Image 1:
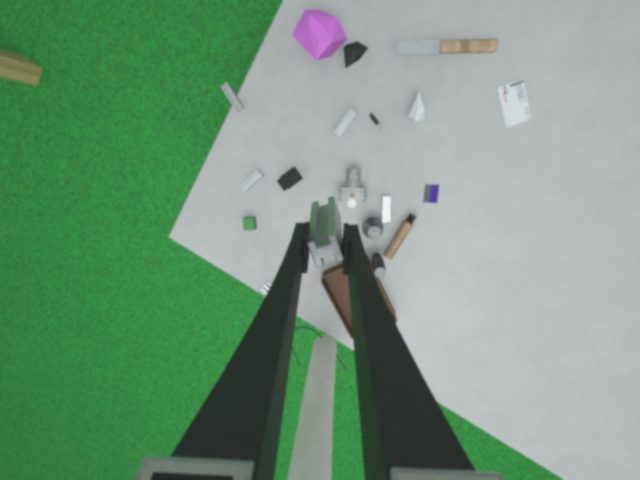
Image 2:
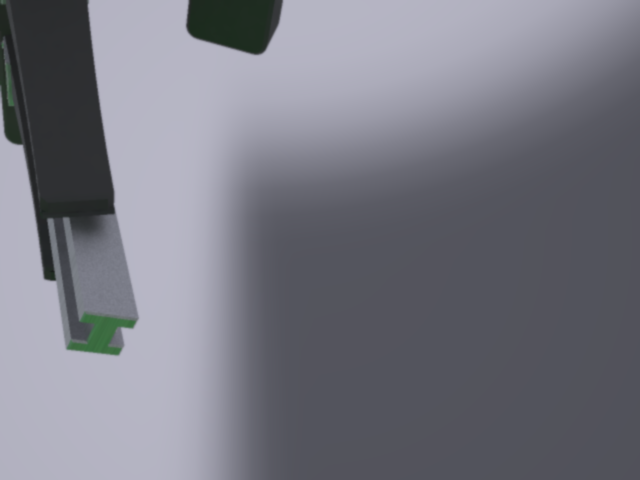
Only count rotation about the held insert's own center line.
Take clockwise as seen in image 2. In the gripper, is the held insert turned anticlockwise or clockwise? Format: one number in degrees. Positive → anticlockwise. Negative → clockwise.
-20
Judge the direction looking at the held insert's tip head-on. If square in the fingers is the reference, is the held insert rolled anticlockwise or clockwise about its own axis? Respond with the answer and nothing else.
clockwise
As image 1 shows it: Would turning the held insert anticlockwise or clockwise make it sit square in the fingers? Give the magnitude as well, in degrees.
20 deg clockwise
